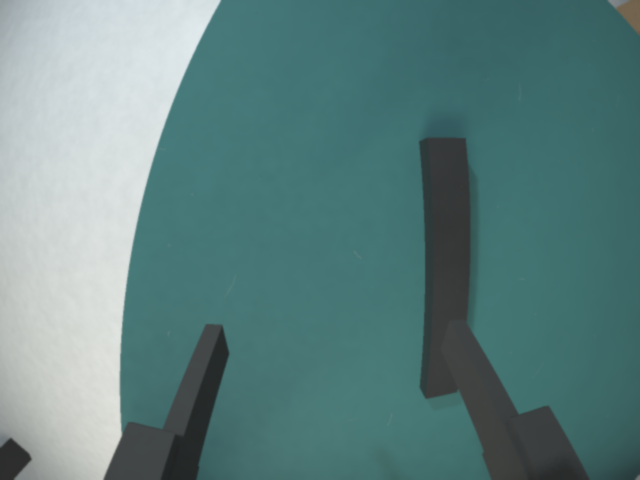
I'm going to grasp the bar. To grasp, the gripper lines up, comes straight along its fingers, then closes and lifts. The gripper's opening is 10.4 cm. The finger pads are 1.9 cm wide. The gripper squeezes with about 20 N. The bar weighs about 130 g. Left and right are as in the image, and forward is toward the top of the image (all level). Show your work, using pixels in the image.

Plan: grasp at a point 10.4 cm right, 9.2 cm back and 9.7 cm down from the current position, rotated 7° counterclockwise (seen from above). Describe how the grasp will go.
Open fingertips: [386, 383] and [488, 359]
Their height above the table: 1.0 cm
Way in: clear.
The fingers overlap it by 1.2 cm from their tips.
Width at the pads: 3.3 cm
Once gripped, the pads press on it head-on.
Weight: about 130 g
Center of mass: [447, 279]
The pads can hold that.
Answer: It's held firmly, and lifts cleanly.
